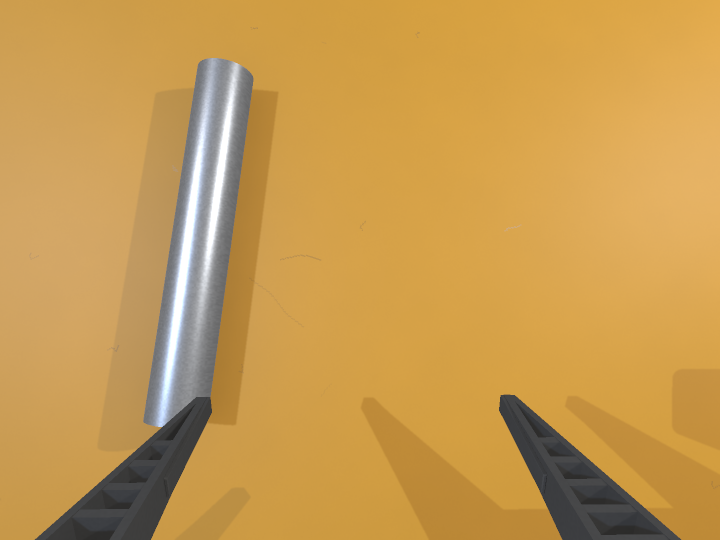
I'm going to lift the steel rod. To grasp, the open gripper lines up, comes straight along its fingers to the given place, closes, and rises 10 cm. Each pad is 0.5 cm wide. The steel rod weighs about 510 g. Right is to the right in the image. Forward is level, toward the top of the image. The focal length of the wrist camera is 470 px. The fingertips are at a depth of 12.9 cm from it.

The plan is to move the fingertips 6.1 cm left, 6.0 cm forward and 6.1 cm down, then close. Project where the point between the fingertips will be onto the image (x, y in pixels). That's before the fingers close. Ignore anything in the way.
(210, 234)

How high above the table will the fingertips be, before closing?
1.2 cm

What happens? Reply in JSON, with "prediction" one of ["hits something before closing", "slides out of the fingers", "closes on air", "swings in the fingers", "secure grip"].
{"prediction": "secure grip"}
